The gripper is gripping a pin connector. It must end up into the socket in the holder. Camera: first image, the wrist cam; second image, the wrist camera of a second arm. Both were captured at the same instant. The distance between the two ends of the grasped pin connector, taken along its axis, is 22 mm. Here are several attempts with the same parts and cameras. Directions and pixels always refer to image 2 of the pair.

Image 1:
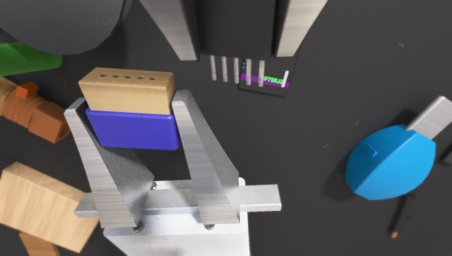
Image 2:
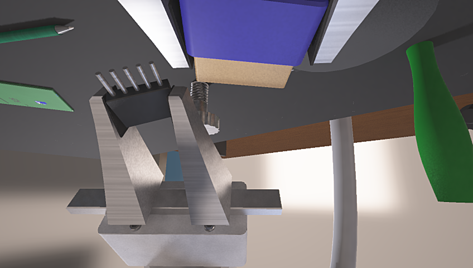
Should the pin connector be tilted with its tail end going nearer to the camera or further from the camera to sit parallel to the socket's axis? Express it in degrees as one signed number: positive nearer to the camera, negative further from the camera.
-5
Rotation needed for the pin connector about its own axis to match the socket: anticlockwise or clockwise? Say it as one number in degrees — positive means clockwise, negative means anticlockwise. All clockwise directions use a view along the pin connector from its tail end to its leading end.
-18
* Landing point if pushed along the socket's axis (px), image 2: x=123, y=64

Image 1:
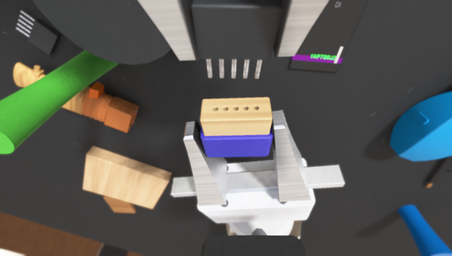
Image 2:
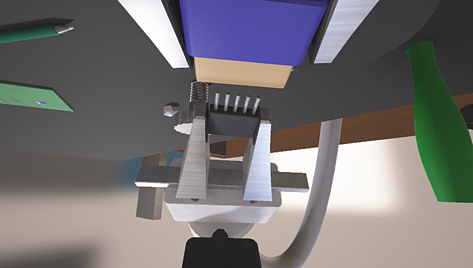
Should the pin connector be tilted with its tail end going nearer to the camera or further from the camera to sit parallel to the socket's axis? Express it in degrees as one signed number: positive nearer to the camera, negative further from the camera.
-6
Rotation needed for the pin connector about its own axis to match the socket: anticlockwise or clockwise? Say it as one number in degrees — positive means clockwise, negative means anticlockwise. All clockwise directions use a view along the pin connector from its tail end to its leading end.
0
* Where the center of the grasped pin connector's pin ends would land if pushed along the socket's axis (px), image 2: x=242, y=67

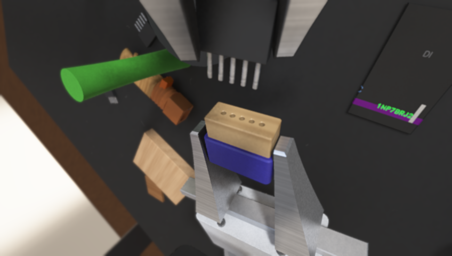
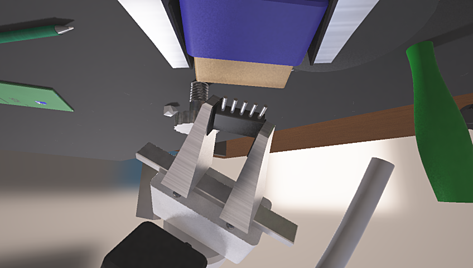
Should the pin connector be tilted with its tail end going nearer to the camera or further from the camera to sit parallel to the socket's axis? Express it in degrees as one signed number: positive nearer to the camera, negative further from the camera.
4
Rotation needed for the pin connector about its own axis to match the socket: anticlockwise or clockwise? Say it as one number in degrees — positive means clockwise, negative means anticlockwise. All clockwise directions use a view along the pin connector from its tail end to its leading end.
6
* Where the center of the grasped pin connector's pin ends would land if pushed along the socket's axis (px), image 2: x=251, y=73

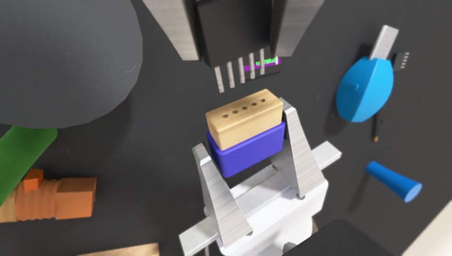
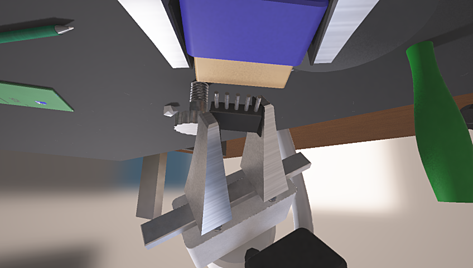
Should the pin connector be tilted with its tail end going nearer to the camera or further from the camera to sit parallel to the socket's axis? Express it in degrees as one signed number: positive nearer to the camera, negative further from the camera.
4
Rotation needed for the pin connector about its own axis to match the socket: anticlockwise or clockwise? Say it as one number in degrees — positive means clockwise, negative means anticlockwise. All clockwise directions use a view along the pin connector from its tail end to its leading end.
3
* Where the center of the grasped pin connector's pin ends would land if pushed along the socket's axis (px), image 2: x=241, y=72

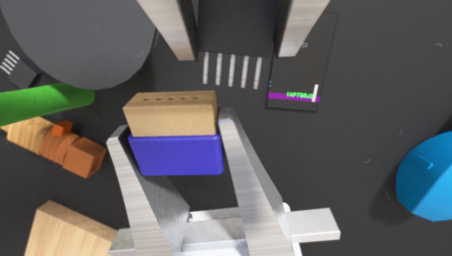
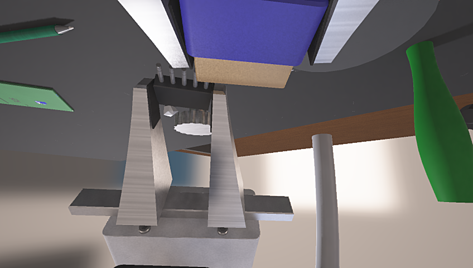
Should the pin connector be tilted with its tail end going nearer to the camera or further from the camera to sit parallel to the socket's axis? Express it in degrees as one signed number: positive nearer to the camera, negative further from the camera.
11
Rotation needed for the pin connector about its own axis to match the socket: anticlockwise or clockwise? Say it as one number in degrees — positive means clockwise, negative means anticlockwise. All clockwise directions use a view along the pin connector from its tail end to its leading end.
-1
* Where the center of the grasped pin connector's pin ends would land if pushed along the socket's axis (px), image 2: x=182, y=62
